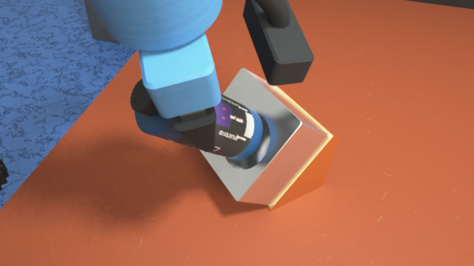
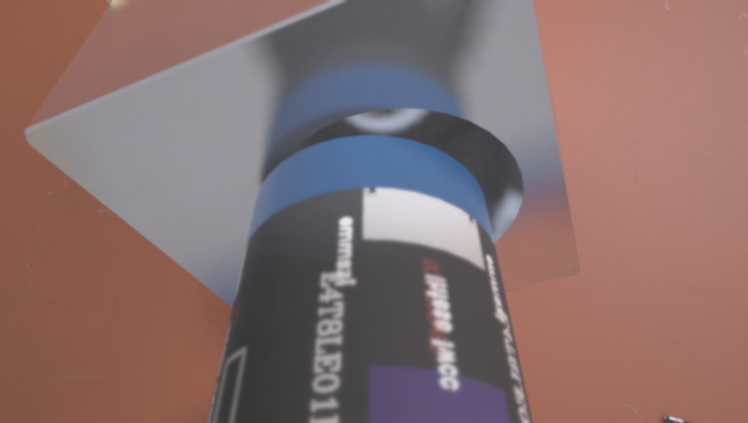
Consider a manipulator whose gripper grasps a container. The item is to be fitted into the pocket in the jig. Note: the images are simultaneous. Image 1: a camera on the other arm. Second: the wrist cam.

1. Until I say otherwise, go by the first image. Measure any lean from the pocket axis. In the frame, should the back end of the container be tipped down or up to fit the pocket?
down
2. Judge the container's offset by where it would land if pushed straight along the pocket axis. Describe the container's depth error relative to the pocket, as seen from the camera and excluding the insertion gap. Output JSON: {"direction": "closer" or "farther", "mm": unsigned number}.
{"direction": "farther", "mm": 4.3}
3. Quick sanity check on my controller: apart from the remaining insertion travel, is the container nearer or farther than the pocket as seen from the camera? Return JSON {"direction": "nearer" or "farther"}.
{"direction": "farther"}
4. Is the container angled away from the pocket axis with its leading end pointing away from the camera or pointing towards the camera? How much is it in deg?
1° away
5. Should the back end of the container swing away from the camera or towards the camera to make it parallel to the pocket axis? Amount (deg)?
1° away
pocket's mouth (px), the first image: (245, 140)
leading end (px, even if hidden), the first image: (241, 134)
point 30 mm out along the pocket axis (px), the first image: (224, 133)
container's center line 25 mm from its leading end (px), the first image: (224, 127)
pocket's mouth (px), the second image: (397, 207)
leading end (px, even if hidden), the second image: (370, 218)
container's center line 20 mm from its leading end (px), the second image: (370, 294)
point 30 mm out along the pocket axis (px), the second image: (404, 328)
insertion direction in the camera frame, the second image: [-0.01, -0.76, 0.66]
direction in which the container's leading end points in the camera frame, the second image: [0.00, -0.74, 0.68]
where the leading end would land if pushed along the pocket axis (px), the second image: (370, 208)
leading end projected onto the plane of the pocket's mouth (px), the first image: (243, 134)
